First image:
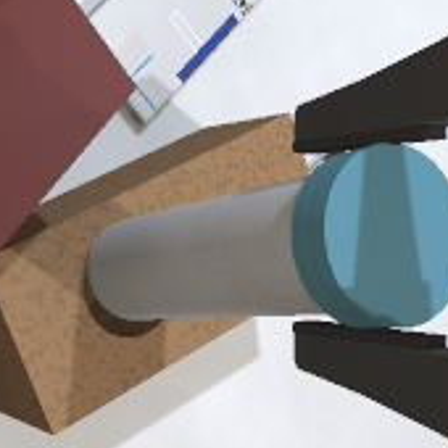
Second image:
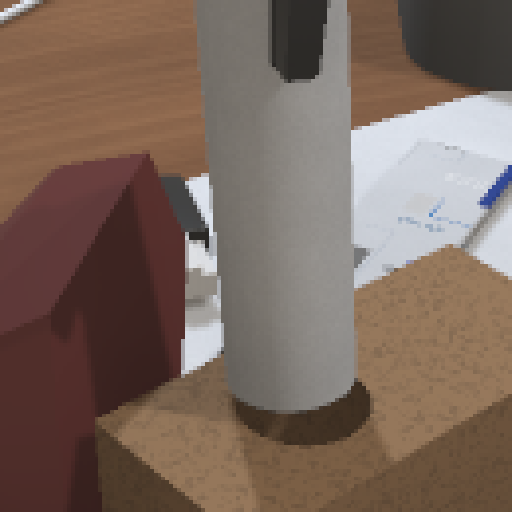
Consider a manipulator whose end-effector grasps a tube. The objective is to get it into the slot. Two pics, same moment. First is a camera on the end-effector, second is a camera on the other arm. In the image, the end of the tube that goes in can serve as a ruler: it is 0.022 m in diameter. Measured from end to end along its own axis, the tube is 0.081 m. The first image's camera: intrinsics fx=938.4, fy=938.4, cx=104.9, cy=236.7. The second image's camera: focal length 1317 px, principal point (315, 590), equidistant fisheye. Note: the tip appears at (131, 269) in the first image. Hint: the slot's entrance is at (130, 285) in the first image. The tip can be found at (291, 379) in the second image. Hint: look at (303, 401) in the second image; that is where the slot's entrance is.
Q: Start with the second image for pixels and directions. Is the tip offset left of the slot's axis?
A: yes
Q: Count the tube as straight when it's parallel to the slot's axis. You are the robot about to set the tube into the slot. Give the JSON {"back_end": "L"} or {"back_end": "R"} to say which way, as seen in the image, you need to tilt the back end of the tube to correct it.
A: {"back_end": "R"}
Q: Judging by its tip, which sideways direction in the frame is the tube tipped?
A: Right
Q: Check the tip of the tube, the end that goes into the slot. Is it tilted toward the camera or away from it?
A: Toward the camera
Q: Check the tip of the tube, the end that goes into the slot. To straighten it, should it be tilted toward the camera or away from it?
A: Away from it
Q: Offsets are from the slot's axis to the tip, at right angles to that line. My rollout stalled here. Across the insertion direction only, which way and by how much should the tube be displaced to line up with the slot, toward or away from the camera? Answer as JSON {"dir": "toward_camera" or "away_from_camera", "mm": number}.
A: {"dir": "toward_camera", "mm": 3.0}
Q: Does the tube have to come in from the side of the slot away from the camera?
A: Yes
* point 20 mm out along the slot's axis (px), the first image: (179, 289)
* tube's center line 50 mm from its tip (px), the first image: (268, 251)
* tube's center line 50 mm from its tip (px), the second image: (276, 103)
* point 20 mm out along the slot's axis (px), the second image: (307, 304)
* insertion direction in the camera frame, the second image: [-0.03, 0.69, 0.73]
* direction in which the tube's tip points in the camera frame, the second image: [0.04, 0.74, 0.67]
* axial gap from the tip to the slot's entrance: 2.5 mm
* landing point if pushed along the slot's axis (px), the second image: (291, 390)
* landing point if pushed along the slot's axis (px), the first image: (126, 269)
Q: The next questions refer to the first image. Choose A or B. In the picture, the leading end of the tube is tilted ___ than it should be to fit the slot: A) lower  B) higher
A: A
